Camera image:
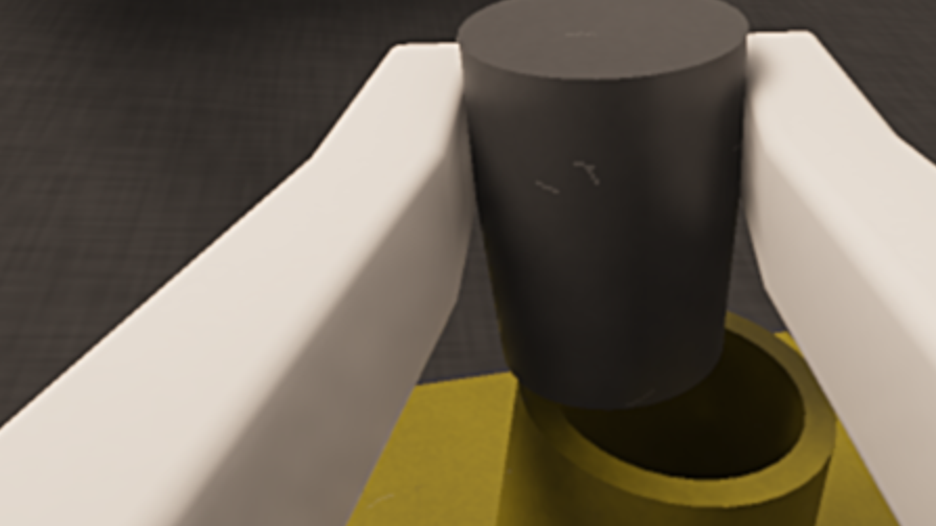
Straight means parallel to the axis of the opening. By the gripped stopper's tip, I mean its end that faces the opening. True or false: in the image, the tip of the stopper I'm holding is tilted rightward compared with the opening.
True
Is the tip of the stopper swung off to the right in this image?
Yes.
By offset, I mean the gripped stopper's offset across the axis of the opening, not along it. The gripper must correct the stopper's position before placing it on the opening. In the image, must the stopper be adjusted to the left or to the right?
To the right
